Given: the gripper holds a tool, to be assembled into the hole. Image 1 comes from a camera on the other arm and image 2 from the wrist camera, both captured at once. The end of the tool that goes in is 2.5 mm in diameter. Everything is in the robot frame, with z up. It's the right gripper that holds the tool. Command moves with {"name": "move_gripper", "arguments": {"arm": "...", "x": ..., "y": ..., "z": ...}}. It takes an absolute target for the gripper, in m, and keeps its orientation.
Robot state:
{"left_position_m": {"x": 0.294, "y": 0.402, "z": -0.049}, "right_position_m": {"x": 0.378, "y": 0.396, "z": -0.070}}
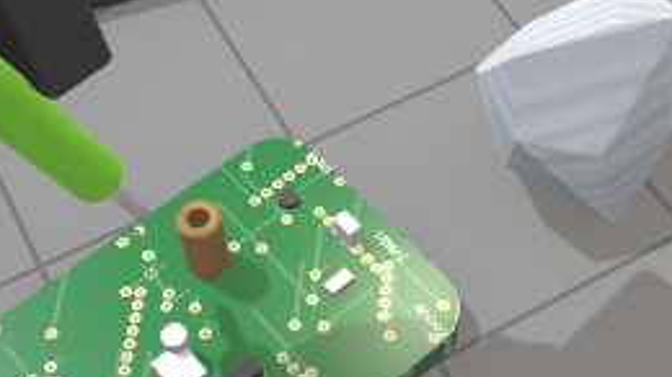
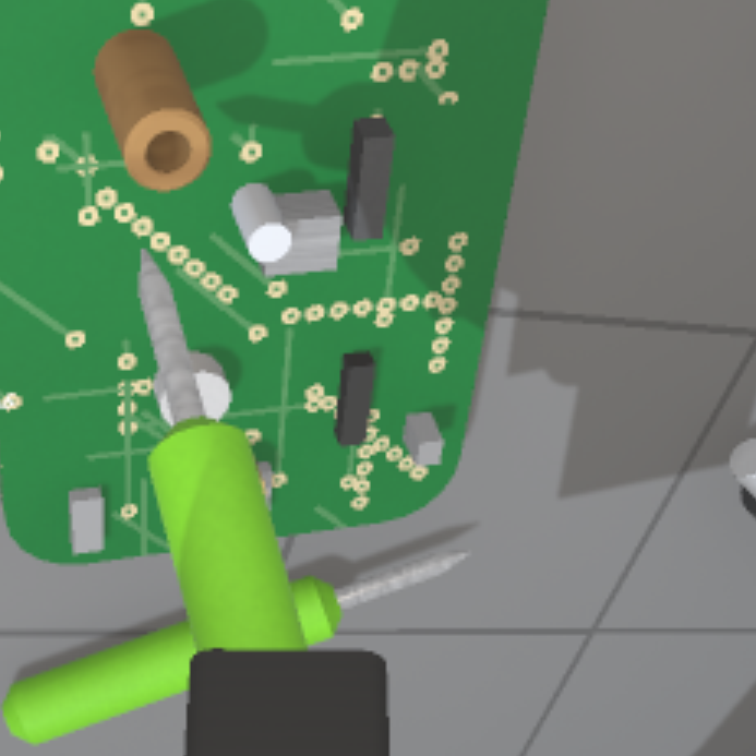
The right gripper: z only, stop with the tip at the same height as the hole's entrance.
{"name": "move_gripper", "arguments": {"arm": "right", "x": 0.378, "y": 0.396, "z": -0.073}}
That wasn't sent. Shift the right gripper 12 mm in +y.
{"name": "move_gripper", "arguments": {"arm": "right", "x": 0.378, "y": 0.408, "z": -0.070}}
